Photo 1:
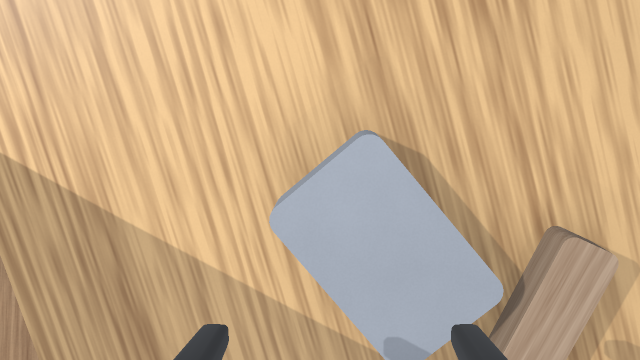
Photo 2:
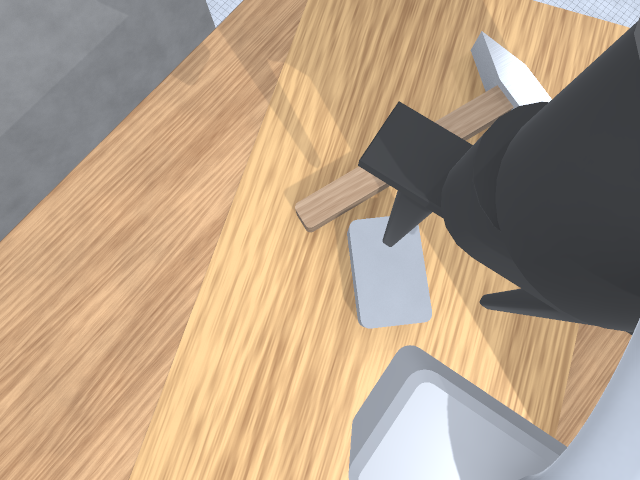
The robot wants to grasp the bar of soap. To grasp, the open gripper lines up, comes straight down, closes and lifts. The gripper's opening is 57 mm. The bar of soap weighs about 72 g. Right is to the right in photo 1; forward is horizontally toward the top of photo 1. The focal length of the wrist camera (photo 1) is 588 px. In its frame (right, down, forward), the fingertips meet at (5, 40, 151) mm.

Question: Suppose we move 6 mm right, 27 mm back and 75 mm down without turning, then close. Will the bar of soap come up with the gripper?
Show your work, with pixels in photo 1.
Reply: Open fingertips: (280, 321) and (427, 321)
Their height above the table: 10 mm
Way in: a finger hits the bar of soap at (435, 342).
Answer: No
